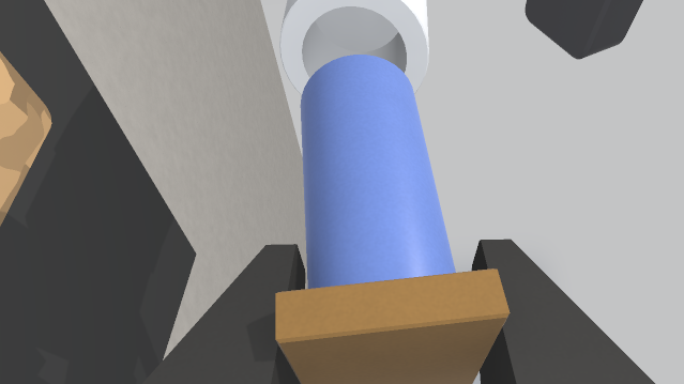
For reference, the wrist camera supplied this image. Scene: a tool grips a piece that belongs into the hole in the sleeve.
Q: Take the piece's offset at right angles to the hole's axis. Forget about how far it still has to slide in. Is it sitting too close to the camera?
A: Yes
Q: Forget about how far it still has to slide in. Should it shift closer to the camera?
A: No
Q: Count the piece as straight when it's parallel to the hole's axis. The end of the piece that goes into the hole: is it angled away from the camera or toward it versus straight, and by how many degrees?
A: Away from the camera, 2°
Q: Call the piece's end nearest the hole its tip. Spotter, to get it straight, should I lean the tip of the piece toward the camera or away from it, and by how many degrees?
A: Toward the camera, 2°
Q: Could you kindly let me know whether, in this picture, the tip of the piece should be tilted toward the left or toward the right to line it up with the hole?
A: The tip should be tilted toward the right.
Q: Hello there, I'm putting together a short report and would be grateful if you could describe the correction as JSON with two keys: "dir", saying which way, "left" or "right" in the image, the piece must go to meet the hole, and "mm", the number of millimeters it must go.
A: {"dir": "left", "mm": 2}
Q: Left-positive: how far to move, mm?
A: 2 mm
